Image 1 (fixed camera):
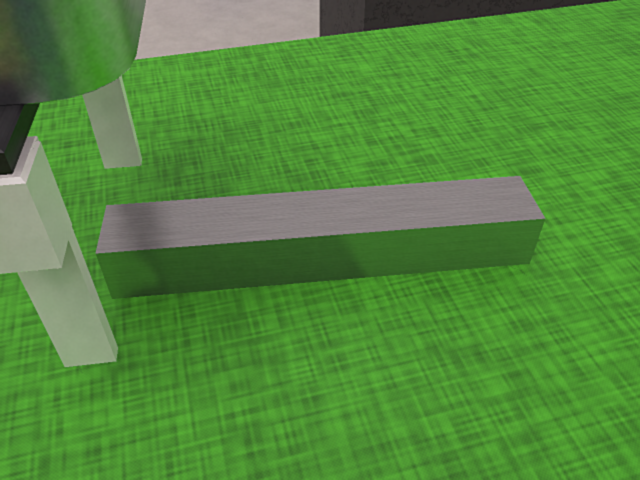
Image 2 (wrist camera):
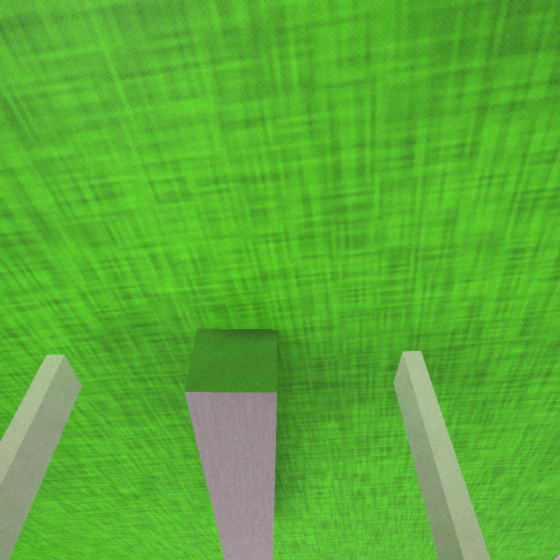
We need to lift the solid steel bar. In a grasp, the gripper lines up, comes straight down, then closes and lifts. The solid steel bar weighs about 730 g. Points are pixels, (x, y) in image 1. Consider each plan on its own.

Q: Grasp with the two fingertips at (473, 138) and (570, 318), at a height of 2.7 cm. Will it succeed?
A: No

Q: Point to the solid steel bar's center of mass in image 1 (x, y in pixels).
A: (323, 235)

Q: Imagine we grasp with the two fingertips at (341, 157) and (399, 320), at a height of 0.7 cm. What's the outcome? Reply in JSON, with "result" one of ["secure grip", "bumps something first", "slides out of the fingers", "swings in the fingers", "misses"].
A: {"result": "secure grip"}

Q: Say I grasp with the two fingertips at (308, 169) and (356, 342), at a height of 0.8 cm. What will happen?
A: It's held firmly, and lifts cleanly.

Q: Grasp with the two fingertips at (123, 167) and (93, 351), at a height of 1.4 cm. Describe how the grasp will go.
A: It swings in the fingers, since they grip too far from its center of mass.

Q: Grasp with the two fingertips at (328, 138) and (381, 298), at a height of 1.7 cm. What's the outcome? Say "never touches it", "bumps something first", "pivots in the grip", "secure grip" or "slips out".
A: secure grip
